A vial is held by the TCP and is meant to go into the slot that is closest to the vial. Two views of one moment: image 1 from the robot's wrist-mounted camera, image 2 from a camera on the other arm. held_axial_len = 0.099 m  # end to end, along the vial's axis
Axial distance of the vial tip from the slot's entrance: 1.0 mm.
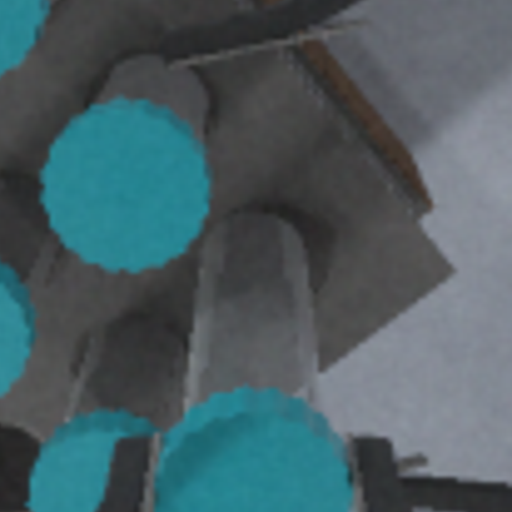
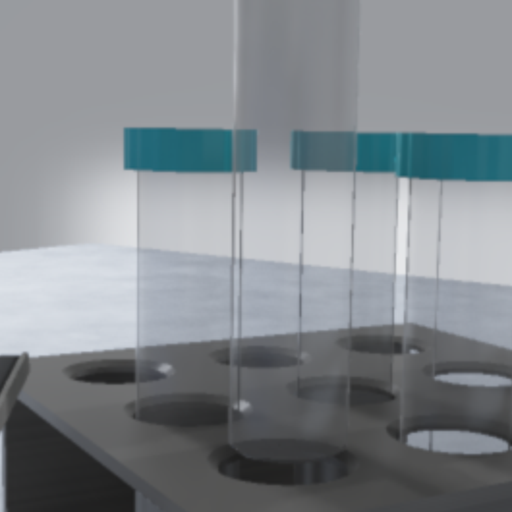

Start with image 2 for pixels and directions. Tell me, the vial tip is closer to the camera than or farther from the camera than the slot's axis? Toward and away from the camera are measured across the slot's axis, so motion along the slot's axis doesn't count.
Farther
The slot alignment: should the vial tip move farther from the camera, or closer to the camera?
Closer
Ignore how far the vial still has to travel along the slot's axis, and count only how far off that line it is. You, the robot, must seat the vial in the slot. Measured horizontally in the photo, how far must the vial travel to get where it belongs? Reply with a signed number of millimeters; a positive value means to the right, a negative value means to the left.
-0.8 mm
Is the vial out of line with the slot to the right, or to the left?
right
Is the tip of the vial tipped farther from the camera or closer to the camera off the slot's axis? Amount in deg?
0°
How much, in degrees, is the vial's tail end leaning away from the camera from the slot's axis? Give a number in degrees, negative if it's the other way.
0
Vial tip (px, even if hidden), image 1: (253, 260)
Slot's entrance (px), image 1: (276, 259)
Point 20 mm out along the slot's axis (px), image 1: (277, 293)
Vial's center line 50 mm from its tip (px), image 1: (253, 357)
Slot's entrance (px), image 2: (283, 460)
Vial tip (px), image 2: (288, 447)
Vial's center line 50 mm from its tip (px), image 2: (294, 152)
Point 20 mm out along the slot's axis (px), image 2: (285, 342)
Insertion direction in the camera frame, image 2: [-0.02, 0.99, 0.14]
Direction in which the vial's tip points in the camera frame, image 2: [-0.02, 0.99, 0.14]
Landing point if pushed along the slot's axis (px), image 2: (288, 452)
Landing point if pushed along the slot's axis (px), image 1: (253, 258)
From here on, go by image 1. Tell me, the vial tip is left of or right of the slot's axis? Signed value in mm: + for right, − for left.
-4.4
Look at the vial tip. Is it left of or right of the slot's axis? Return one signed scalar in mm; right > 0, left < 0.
-4.4
